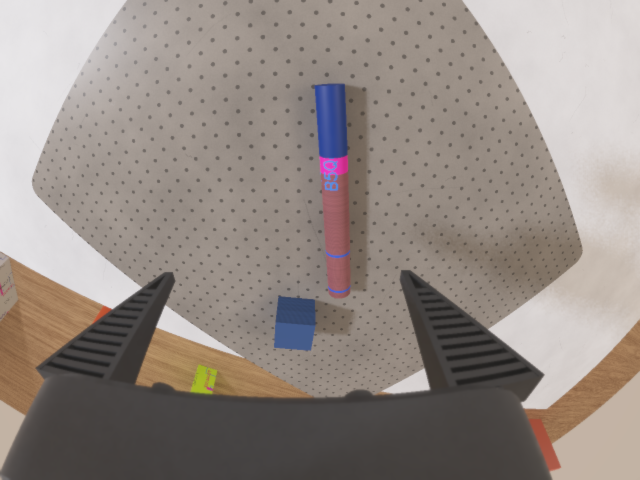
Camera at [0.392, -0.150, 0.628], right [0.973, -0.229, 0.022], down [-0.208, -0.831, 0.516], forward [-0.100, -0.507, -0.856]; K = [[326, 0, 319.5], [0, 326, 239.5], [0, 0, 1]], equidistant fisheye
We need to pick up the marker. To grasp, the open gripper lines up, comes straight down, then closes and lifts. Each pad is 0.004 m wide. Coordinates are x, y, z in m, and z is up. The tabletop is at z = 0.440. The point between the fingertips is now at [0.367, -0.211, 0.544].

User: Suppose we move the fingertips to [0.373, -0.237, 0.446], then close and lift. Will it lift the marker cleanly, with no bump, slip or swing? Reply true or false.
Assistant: true

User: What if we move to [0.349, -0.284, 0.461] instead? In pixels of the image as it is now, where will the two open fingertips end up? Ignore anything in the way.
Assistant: [242, 291] and [356, 290]

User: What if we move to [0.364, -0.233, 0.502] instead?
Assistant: [217, 260] and [377, 258]

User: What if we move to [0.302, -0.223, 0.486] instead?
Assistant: [126, 250] and [252, 250]

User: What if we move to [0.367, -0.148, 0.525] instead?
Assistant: [125, 92] and [359, 74]
